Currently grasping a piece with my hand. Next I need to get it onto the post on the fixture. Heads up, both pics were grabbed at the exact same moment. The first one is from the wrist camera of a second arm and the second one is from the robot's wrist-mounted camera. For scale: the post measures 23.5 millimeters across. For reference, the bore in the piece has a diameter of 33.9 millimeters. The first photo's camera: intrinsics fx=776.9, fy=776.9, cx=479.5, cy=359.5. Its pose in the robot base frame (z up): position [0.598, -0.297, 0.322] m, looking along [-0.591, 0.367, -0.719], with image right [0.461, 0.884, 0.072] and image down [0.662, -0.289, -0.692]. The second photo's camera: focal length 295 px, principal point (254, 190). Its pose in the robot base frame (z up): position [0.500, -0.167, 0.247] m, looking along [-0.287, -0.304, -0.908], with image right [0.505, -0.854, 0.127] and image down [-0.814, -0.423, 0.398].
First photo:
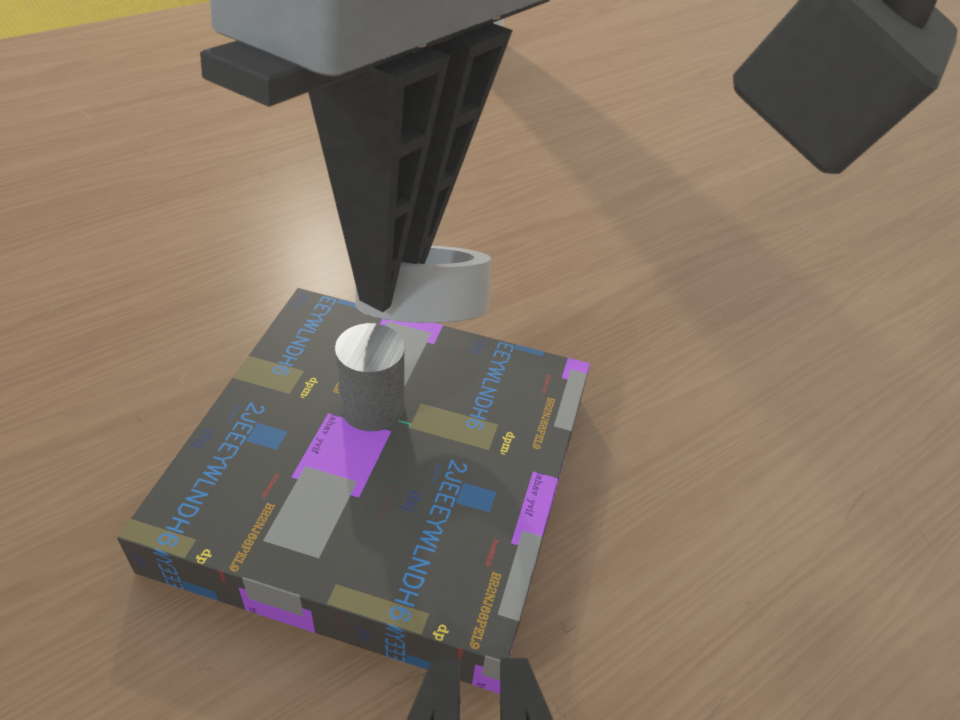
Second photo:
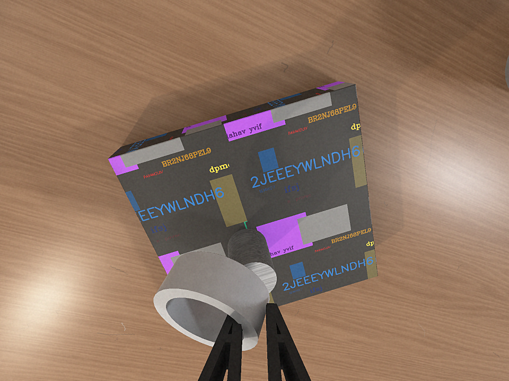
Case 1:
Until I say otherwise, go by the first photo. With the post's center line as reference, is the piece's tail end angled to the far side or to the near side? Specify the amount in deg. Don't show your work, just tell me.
29° to the far side

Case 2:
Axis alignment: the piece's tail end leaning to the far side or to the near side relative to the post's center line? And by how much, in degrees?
29° to the far side
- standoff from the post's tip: 12.1 mm
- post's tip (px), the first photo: (370, 346)
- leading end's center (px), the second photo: (220, 284)

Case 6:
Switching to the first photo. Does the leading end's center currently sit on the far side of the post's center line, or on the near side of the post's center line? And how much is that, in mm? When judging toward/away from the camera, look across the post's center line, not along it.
7.0 mm to the far side

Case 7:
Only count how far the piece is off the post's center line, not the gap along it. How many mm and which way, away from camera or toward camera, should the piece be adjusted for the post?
7.0 mm toward the camera.
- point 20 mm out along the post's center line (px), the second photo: (259, 312)

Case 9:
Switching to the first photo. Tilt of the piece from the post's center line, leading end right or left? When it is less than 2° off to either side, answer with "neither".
neither
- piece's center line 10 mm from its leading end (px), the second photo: (211, 305)
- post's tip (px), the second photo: (253, 281)
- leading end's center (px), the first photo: (422, 307)
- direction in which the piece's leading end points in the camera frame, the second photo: [0.29, -0.62, 0.73]

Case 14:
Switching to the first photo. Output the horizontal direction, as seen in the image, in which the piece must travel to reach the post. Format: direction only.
left

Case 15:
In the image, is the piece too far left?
No
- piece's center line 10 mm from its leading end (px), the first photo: (423, 278)
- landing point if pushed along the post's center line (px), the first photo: (421, 332)
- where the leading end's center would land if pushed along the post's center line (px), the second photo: (220, 267)

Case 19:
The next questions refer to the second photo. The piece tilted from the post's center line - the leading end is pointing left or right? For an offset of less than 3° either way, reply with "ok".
right

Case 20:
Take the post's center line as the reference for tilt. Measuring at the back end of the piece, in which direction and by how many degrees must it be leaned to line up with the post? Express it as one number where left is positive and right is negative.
-25°
